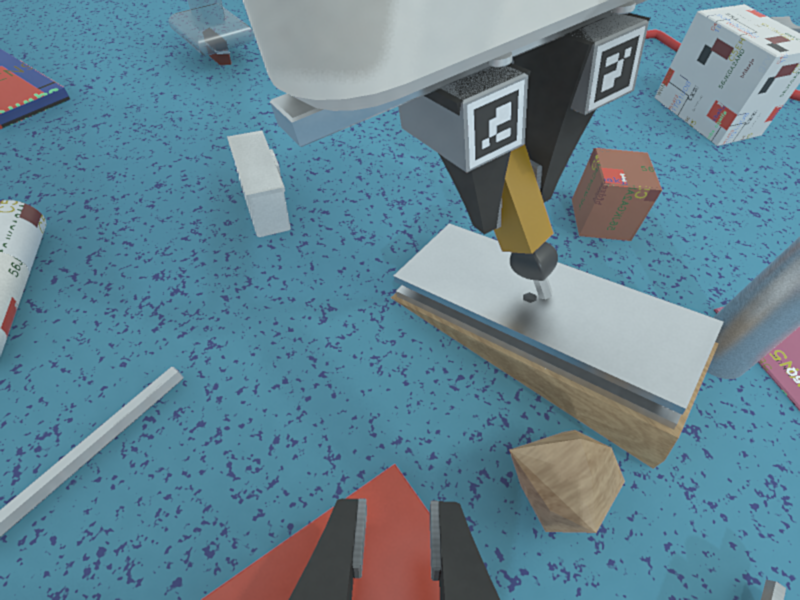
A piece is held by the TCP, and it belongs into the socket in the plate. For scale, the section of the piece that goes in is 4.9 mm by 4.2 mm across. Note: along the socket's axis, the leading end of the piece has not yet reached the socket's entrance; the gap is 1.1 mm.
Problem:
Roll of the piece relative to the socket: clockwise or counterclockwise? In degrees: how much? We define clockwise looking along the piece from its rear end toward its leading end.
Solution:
8° clockwise

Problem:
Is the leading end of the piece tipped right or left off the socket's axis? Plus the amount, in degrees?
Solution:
22° right

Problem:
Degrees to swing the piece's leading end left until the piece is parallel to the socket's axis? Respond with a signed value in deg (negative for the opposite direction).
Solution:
22

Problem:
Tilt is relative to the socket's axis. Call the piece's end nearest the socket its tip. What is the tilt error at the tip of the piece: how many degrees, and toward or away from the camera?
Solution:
10° toward the camera

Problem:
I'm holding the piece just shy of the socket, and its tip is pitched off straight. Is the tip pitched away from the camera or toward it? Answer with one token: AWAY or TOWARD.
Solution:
TOWARD

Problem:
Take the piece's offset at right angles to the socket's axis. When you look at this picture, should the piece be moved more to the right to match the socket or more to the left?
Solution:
left

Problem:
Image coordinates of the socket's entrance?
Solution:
[529, 297]

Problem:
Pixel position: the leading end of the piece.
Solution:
[546, 295]

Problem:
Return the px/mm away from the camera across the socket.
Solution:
2.1

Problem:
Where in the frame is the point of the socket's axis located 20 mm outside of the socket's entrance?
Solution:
[535, 252]

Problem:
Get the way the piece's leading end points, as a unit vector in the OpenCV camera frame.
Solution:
[0.42, 0.80, 0.43]

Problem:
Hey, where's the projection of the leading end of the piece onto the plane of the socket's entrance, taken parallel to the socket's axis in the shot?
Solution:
[545, 297]

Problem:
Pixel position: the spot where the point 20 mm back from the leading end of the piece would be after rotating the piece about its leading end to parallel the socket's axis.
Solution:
[553, 249]

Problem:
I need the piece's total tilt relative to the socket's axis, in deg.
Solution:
25
